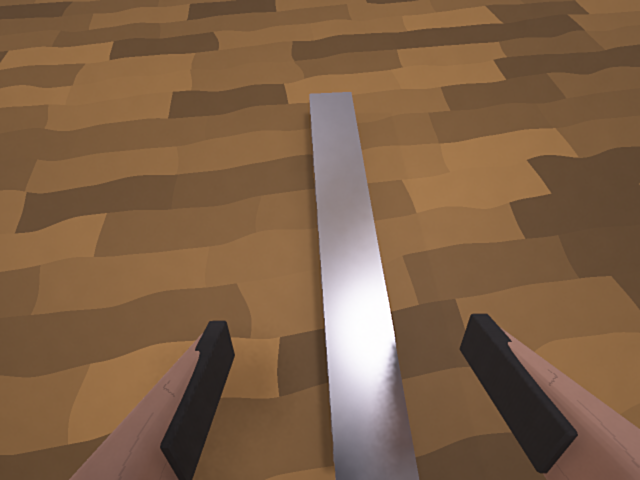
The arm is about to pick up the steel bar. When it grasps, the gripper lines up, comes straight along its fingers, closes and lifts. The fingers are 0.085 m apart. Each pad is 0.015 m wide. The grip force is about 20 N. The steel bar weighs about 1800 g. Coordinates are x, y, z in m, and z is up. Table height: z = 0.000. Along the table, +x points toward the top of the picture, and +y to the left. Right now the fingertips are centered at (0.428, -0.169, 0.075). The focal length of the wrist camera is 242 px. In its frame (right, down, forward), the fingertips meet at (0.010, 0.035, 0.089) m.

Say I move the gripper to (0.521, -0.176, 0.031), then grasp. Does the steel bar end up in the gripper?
No

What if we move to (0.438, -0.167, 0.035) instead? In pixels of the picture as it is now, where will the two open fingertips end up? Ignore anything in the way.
(255, 320) and (413, 316)

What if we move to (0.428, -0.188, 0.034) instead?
(294, 341) and (457, 336)

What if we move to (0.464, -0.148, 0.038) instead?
(225, 272) and (375, 268)

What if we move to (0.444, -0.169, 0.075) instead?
(237, 294) and (454, 289)
